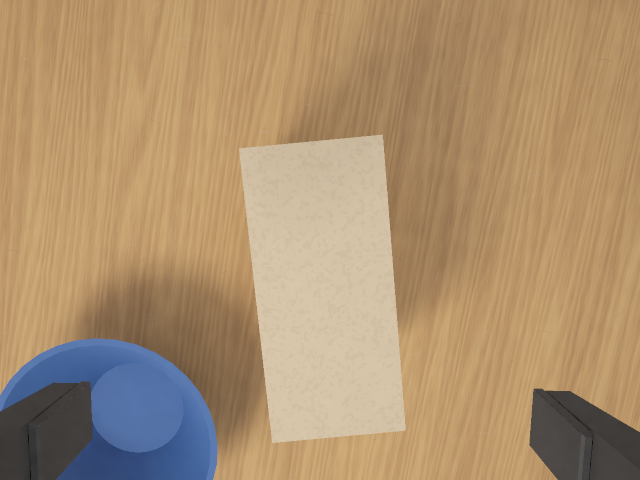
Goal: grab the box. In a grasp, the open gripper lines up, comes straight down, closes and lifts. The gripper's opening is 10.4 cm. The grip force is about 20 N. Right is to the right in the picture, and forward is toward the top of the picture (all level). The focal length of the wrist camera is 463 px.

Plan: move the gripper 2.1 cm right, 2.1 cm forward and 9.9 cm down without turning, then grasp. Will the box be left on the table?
No
